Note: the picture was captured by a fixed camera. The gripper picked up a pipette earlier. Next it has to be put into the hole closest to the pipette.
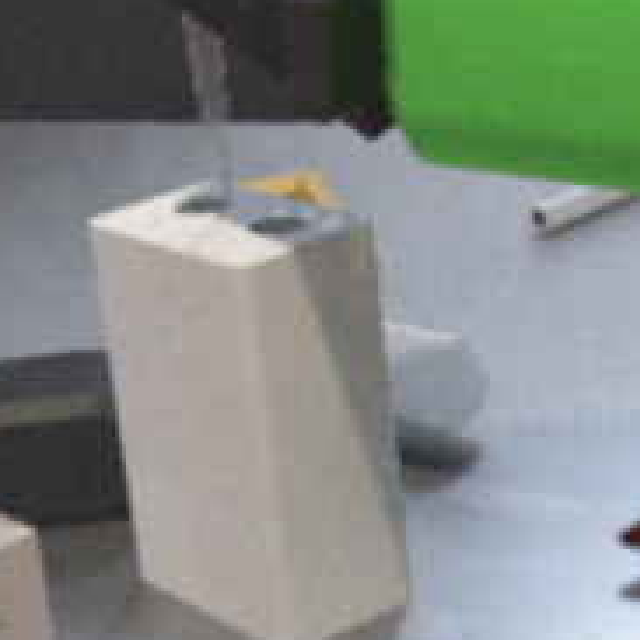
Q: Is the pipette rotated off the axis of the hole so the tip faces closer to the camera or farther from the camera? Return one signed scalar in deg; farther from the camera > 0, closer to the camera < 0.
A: -1
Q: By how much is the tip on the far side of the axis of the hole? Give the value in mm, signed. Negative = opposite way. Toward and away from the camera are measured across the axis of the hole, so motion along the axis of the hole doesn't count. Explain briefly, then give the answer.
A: Tip at [226, 205], hole at [203, 206]
Gap along the axis ≈ 1.0 mm
Pushed straight in, it lands at [227, 212]
Its miss has a component of 9.1 px closer to the camera
Scale that way ≈ 1.77 px/mm
Offset = 9.1 / 1.77 = 5.1 mm
=> -5.1
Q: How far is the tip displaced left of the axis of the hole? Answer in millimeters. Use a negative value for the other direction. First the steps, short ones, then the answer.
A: Tip at [226, 205], hole at [203, 206]
Gap along the axis ≈ 1.0 mm
Pushed straight in, it lands at [227, 212]
Its miss has a component of 23.2 px right
Scale that way ≈ 6.43 px/mm
Offset = 23.2 / 6.43 = 3.6 mm
=> -3.6
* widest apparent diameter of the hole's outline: 60 px
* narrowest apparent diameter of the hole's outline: 16 px
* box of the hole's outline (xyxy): [173, 197, 233, 215]
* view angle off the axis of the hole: 74°
